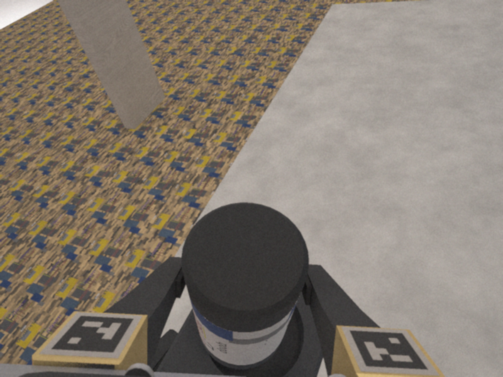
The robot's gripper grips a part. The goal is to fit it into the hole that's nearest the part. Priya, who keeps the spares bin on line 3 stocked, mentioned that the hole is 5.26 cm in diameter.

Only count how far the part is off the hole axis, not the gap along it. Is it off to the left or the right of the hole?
left
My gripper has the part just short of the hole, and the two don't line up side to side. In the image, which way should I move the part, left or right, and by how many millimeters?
Right, 6.5 mm
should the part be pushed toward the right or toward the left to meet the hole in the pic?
toward the right
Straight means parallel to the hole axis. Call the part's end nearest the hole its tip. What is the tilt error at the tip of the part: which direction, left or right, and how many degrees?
Left, 2°
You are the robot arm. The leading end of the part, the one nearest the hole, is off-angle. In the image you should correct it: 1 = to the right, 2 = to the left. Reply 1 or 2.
1
